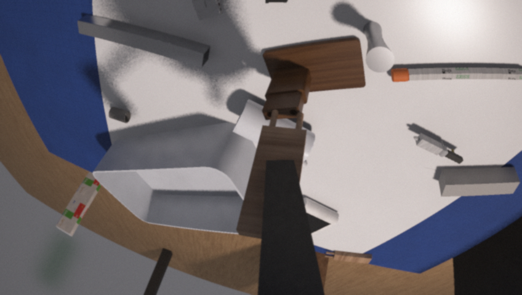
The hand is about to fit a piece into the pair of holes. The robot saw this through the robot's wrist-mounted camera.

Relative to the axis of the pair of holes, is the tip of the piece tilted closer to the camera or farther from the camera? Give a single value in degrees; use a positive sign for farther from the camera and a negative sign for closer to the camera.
-7
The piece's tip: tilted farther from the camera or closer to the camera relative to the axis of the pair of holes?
closer
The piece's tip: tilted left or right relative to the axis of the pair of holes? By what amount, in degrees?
left, 4 deg
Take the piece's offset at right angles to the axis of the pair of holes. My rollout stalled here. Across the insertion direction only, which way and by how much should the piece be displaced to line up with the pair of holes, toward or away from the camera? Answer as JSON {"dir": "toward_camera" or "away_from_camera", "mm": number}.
{"dir": "away_from_camera", "mm": 3.3}
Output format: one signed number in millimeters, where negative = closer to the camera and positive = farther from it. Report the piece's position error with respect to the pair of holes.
-3.3
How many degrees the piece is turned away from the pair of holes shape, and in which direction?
16° clockwise
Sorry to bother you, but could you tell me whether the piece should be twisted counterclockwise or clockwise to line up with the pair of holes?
Counterclockwise
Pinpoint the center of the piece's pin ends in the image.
[288, 112]
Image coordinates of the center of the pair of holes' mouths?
[281, 113]
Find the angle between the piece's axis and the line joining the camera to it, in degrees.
48 deg
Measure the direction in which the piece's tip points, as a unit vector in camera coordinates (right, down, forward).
[0.20, -0.82, 0.54]
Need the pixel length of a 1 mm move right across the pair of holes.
1.5
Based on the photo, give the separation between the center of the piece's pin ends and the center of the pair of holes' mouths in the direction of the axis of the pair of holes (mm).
0.7 mm
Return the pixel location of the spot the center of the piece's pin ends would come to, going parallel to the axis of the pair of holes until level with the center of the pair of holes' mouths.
[288, 111]
